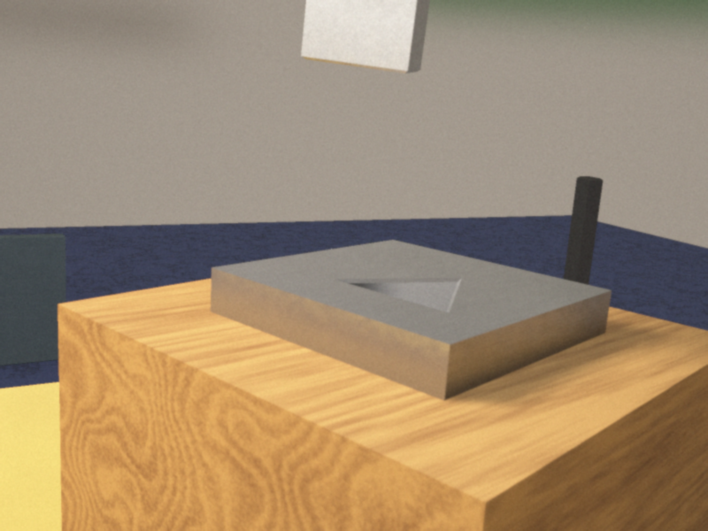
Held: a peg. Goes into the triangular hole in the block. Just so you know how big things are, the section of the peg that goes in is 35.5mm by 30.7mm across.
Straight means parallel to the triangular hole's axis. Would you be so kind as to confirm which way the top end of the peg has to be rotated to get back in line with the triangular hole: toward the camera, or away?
Away
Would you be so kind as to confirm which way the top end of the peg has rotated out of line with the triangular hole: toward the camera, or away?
Toward
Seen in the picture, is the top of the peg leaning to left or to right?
right
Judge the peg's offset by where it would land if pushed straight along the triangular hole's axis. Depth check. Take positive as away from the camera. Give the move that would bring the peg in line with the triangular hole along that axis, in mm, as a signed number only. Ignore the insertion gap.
-5
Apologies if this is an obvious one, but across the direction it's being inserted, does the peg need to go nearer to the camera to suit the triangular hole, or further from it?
nearer
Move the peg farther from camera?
No
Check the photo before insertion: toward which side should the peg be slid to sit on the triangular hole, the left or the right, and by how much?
The right, 15 mm
